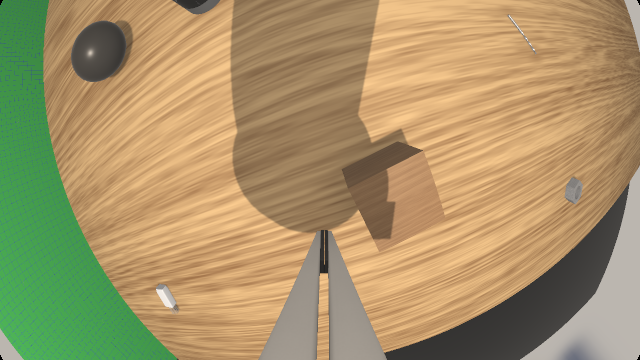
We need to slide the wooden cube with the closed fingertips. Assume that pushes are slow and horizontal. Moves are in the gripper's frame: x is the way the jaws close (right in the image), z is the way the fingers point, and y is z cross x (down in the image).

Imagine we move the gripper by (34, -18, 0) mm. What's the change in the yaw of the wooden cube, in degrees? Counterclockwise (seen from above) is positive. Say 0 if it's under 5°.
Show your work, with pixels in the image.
The push goes from (324, 236) to (374, 212).
In the image, it goes mostly right.
The center of mass is at (390, 192). Projected to the push's height, it's at (398, 201).
The push's line passes through the center of mass.
Pushing right, through the center of mass, slides it with almost no turn.
Answer: 0
